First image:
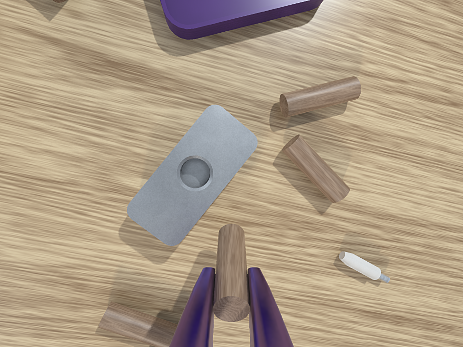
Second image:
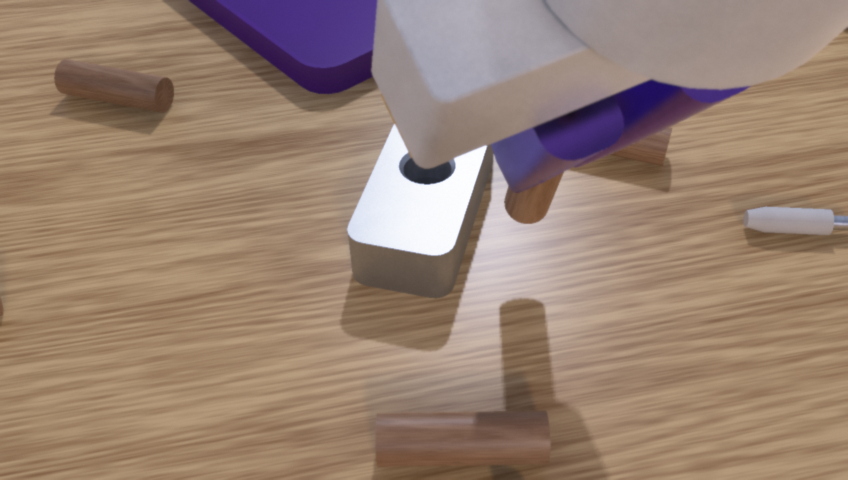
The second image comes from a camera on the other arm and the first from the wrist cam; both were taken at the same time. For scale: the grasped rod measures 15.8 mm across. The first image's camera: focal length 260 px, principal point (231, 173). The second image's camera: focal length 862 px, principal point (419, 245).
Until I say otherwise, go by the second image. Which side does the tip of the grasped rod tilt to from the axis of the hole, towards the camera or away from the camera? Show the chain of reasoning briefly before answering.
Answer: Tip at (526, 203)
10 mm back along its center line: (530, 191)
If it were straight, that would be at (528, 182)
The difference has a component of 7.1 px towards the camera
At about 1.97 px/mm, that's 7.1 / 1.97 = 3.6 mm
Its rear end leans asin(3.6 / 10) = 21° that way, so its tip points away from the camera
Final answer: away
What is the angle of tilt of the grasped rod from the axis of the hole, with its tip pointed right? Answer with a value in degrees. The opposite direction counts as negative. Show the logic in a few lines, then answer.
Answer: Tip at (526, 203)
10 mm back along its center line: (530, 191)
If it were straight, that would be at (528, 182)
The difference has a component of 2.3 px right
At about 2.94 px/mm, that's 2.3 / 2.94 = 0.8 mm
Its rear end leans asin(0.8 / 10) = 5° that way, so its tip points left
Final answer: -5
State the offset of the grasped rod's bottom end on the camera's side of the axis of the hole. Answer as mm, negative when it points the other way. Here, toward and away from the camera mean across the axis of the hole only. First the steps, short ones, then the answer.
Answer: Tip at (526, 203), hole at (427, 165)
Gap along the axis ≈ 3.1 mm
Pushed straight in, it lands at (525, 209)
Its miss has a component of 41.3 px towards the camera
Scale that way ≈ 1.85 px/mm
Offset = 41.3 / 1.85 = 22.3 mm
Final answer: 22.3
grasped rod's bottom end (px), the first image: (231, 234)
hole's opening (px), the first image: (195, 173)
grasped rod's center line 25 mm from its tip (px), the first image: (231, 264)
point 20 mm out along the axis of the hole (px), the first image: (194, 175)
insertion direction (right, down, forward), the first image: [-0.11, -0.06, 0.99]
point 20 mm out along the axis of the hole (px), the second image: (426, 123)
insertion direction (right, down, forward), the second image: [0.02, 0.69, 0.72]
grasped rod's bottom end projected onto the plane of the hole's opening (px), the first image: (230, 233)
